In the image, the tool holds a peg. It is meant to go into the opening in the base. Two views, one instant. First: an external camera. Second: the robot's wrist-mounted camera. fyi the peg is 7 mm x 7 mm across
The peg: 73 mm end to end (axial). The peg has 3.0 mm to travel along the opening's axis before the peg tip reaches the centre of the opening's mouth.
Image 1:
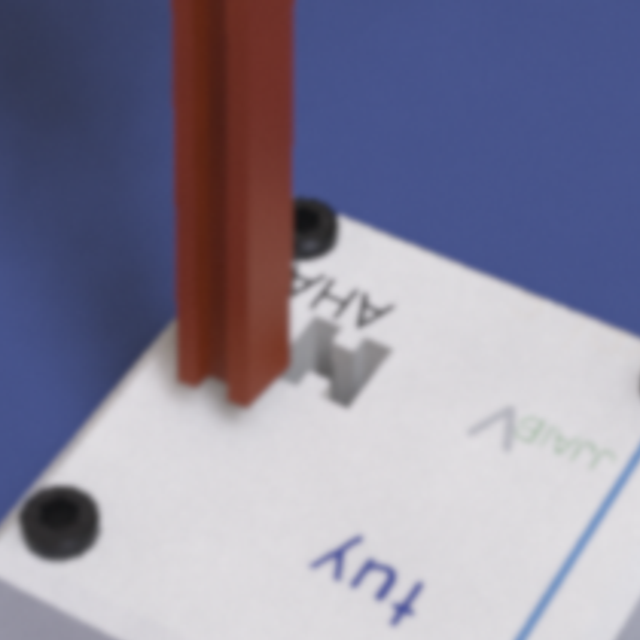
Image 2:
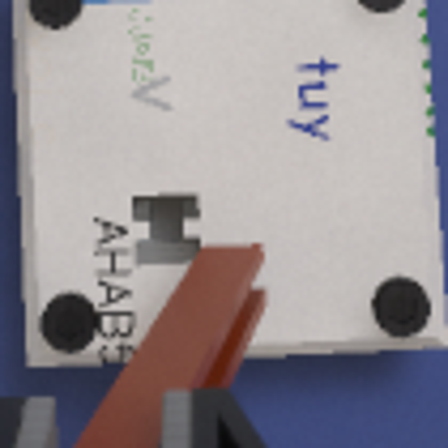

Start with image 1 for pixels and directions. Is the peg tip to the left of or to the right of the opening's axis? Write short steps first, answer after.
Tip at (234, 374), opening at (331, 361)
Gap along the axis ≈ 3.0 mm
Pushed straight in, it lands at (235, 398)
Its miss has a component of 96.9 px to the left
Scale that way ≈ 11.59 px/mm
Offset = 96.9 / 11.59 = 8.4 mm
=> left
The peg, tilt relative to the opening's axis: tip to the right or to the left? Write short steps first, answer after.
Tip at (234, 374)
30 mm back along its center line: (233, 73)
If it were straight, that would be at (220, 116)
The difference has a component of 13.4 px to the right
At about 12.71 px/mm, that's 13.4 / 12.71 = 1.1 mm
Its back end leans asin(1.1 / 30) = 2° that way, so its tip points to the left
=> left
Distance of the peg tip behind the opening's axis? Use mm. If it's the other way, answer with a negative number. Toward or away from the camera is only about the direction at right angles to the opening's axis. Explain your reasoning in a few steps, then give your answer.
Tip at (234, 374), opening at (331, 361)
Gap along the axis ≈ 3.0 mm
Pushed straight in, it lands at (235, 398)
Its miss has a component of 34.2 px toward the viewer
Scale that way ≈ 8.79 px/mm
Offset = 34.2 / 8.79 = 3.9 mm
=> -3.9
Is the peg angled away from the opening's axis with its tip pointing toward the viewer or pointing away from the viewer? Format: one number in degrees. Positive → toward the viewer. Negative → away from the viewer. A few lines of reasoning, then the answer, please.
If it were straight, the peg would be seen about 42° from end-on
It's seen about 52° from end-on
Its back end leans 52 - 42 = 10° away from the viewer, so its tip points toward the viewer
=> 10
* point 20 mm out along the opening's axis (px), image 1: (328, 196)
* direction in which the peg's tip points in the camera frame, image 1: [0.02, 0.88, 0.48]
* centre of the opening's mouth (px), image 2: (166, 229)
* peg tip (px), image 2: (235, 274)
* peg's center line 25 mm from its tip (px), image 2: (198, 342)
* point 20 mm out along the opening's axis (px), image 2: (163, 262)
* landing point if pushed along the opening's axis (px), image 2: (234, 269)
